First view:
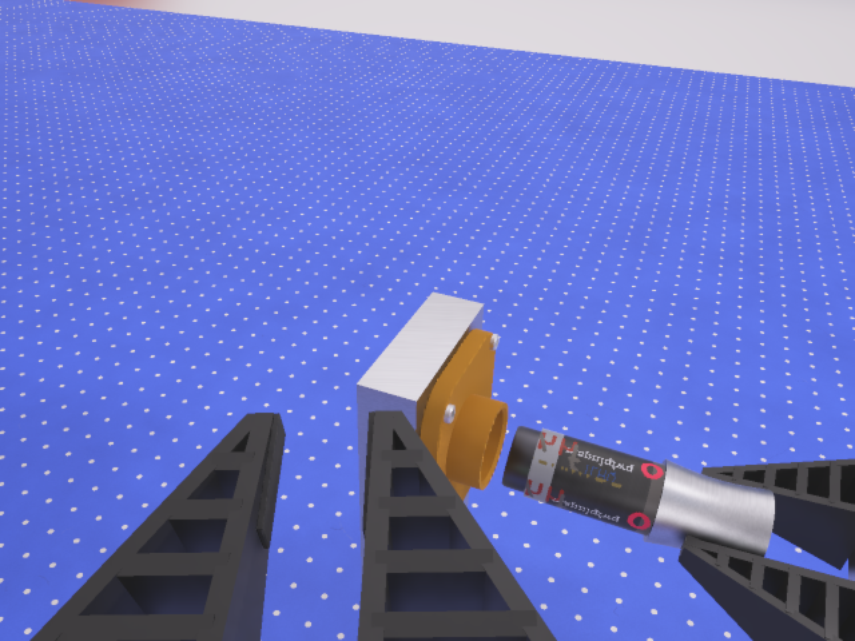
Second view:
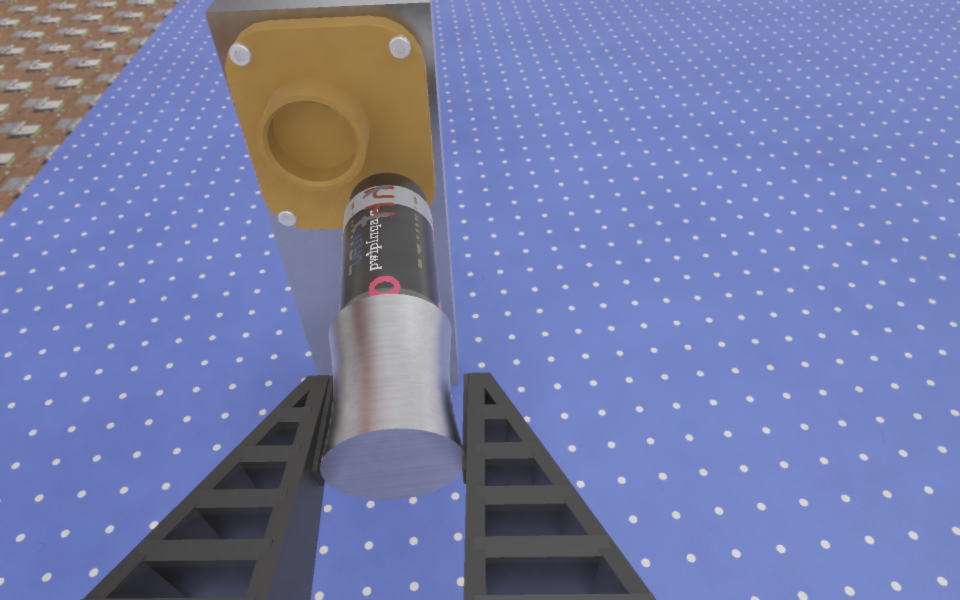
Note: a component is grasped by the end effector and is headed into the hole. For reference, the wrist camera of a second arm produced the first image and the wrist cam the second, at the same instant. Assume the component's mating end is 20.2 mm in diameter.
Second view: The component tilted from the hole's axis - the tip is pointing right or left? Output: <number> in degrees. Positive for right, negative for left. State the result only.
-5
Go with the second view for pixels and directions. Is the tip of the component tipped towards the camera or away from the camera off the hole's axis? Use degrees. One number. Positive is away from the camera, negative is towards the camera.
-3
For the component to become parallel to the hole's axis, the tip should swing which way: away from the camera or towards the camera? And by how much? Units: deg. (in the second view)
away, 3°
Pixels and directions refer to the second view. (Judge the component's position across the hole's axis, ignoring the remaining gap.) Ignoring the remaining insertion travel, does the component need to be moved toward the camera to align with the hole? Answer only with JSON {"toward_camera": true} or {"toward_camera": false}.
{"toward_camera": true}
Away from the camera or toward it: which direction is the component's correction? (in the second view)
Toward the camera.
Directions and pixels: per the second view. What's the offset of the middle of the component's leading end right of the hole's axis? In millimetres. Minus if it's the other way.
21.3
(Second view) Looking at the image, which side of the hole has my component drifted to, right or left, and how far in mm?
Right, 21.3 mm
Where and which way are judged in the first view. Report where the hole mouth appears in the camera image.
(494, 446)
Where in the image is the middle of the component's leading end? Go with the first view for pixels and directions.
(510, 455)
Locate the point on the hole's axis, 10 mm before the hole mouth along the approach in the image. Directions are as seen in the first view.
(527, 456)
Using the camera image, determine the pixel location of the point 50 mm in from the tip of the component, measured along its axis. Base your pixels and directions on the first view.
(668, 504)
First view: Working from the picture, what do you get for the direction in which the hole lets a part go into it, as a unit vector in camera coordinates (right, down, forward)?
[-0.92, -0.23, 0.32]
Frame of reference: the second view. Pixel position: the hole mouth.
(312, 145)
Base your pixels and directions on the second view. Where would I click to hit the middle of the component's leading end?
(388, 202)
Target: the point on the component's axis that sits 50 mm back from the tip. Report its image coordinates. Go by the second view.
(391, 350)
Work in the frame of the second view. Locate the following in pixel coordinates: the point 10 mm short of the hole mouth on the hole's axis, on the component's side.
(305, 167)
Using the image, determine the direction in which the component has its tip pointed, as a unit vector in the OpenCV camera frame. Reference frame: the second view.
[-0.11, -0.73, 0.68]
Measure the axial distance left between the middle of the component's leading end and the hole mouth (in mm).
1.2 mm
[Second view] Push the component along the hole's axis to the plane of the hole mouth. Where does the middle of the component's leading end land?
(388, 199)
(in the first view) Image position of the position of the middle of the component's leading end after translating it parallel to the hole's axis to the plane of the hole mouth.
(506, 453)
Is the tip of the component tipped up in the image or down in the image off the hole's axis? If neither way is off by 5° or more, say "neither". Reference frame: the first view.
neither
